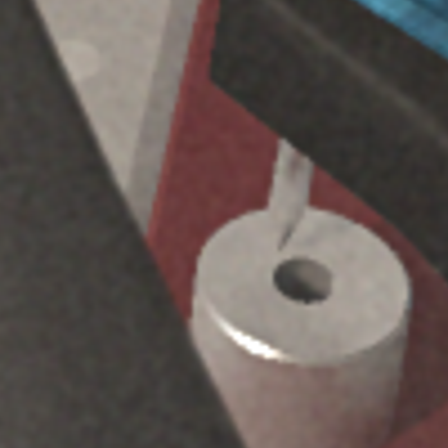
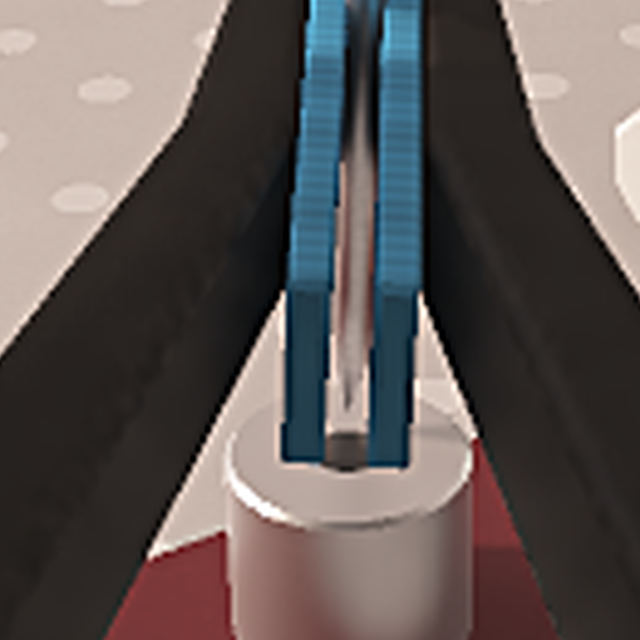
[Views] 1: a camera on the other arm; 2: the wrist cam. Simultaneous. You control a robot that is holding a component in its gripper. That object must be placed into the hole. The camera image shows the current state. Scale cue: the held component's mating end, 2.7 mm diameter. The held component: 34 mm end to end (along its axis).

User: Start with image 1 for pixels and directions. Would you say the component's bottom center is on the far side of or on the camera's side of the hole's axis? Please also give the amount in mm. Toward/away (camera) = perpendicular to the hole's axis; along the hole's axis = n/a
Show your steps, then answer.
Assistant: Image 1: bottom at (279,248), hole at (304,280)
Image 2: bottom at (347,409), hole at (347,451)
Let g be the gap along the axis, d the offset away from image 1's camera, and s the offset to the right in image 1
s ≈ -2.1 mm
In image 1 it looks 2.0 mm out along the axis: 0.69 g + 0.72 d = 2.0
In image 2 it looks 0.1 mm across the axis (right is positive): 0.85 d + 0.52 s = 0.1
Solving: g = 1.4 mm, d = 1.4 mm
=> far side, 1.4 mm
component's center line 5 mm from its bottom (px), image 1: (288,198)
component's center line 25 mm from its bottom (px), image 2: (363,60)
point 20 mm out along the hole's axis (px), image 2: (339,172)
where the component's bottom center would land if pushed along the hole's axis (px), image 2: (348,428)
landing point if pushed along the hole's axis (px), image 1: (277,262)
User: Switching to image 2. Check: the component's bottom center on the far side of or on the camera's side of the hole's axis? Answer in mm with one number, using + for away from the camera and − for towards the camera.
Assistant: +2.5
